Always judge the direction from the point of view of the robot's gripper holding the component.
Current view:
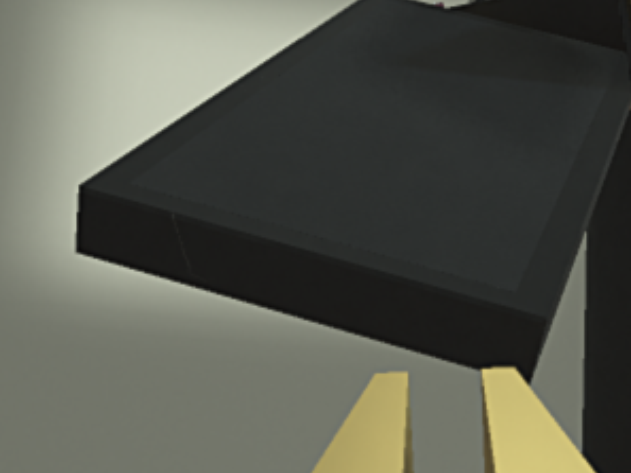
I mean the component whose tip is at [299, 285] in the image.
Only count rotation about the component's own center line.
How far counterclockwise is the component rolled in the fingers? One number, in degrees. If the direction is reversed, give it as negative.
25
